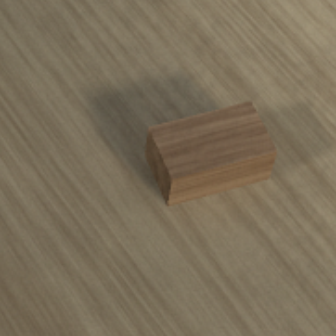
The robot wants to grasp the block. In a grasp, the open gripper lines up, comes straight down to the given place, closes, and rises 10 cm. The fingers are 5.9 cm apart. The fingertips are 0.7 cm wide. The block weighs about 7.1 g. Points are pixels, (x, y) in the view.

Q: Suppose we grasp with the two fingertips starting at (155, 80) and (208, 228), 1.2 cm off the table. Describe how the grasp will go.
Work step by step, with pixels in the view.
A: Way in: clear.
The fingers overlap it by 0.4 cm from their tips.
Width at the pads: 2.1 cm
Once gripped, the pads press on it head-on.
Weight: about 7.1 g
Center of mass: (209, 153), 1.0 cm horizontally from the middle of where it's gripped
The pads can hold that.
Answer: It's held firmly, and lifts cleanly.
